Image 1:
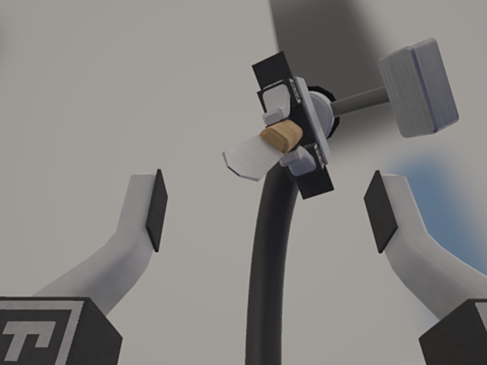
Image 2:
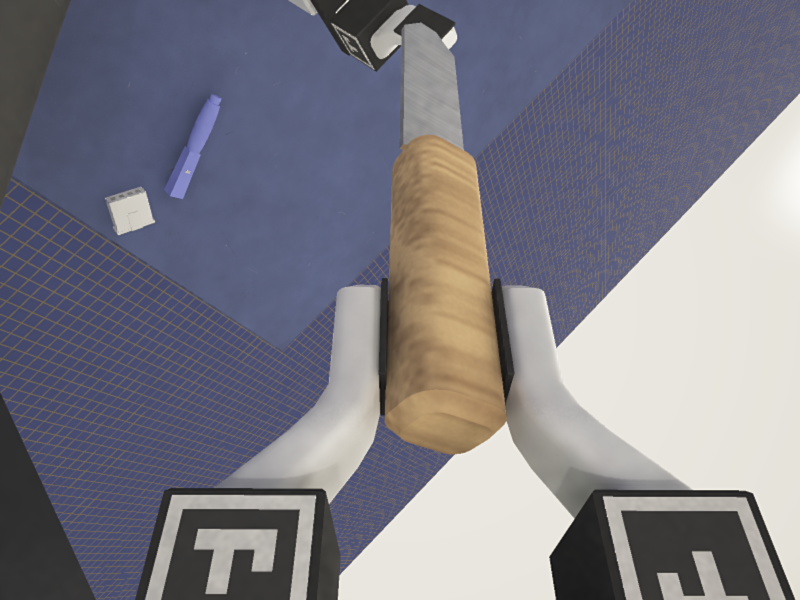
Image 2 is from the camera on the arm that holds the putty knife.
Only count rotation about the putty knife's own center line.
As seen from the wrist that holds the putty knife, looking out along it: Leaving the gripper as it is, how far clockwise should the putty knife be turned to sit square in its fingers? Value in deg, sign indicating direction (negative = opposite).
-32

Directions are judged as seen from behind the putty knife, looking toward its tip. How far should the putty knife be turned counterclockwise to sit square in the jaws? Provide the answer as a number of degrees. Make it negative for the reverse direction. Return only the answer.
32

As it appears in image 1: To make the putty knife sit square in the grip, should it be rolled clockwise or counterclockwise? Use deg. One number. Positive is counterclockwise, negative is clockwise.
-32

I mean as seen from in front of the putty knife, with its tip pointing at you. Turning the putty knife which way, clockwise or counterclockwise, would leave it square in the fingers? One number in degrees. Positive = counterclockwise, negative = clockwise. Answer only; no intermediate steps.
-32
